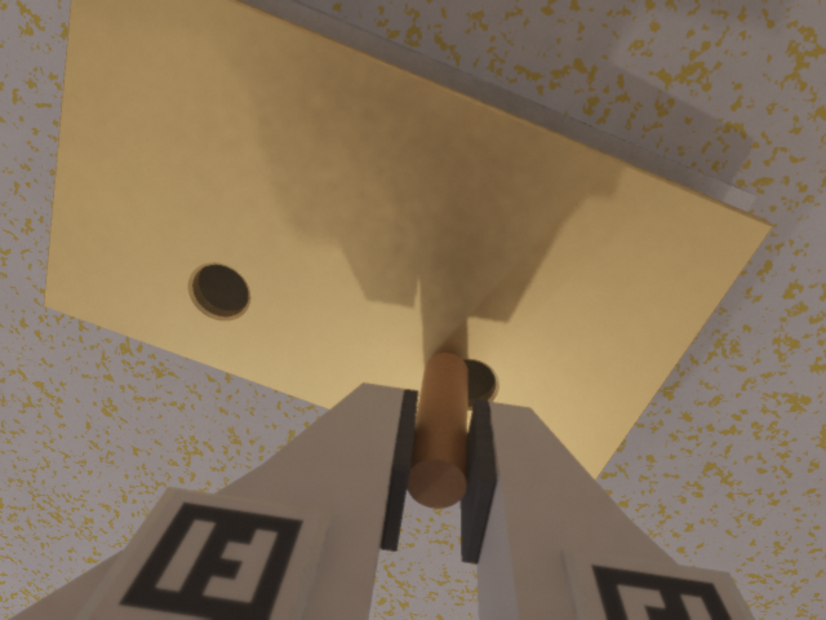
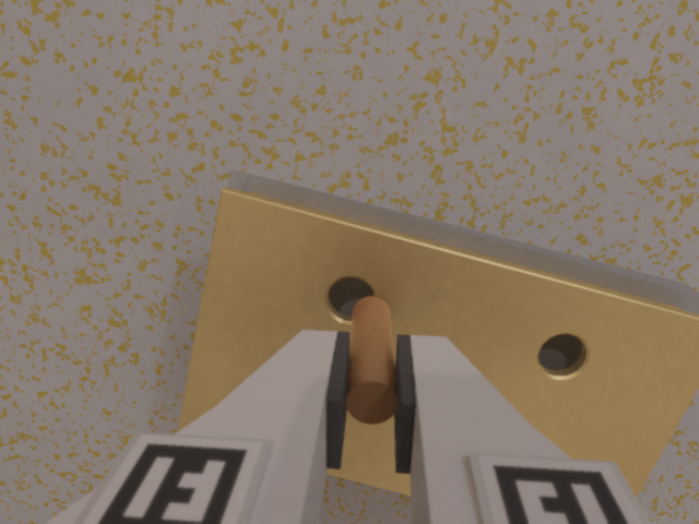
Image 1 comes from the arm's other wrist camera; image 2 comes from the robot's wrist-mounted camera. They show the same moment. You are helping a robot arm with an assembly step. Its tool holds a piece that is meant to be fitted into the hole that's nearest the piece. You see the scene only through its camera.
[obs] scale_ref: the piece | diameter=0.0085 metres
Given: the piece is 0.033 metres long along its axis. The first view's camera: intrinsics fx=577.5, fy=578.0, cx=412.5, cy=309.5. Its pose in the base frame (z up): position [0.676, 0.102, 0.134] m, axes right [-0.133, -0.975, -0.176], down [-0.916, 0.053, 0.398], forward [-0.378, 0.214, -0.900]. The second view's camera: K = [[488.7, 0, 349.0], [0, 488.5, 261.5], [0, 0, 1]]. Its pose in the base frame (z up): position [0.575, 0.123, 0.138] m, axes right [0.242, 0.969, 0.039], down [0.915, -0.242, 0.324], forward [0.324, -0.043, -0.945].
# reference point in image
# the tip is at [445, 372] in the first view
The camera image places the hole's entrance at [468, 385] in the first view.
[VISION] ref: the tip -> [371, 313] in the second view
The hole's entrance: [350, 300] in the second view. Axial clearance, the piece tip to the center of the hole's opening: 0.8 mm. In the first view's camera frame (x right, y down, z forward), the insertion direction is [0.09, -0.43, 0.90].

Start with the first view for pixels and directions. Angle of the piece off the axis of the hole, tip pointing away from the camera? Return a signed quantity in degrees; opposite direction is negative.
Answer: 3
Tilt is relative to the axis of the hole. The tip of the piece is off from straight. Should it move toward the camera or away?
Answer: toward
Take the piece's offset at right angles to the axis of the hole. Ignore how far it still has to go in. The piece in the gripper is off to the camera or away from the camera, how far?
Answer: To the camera, 3.2 mm.
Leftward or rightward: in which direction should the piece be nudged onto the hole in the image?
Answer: Rightward
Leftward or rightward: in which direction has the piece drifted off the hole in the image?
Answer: Leftward
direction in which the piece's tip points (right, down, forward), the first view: [0.09, -0.38, 0.92]
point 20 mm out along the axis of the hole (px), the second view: [345, 340]
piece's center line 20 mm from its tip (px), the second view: [371, 361]
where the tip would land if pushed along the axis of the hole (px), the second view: [371, 311]
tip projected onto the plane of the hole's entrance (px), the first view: [446, 370]
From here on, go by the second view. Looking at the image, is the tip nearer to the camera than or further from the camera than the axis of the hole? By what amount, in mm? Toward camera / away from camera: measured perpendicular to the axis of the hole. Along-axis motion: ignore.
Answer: further, 2.4 mm
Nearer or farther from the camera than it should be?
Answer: farther
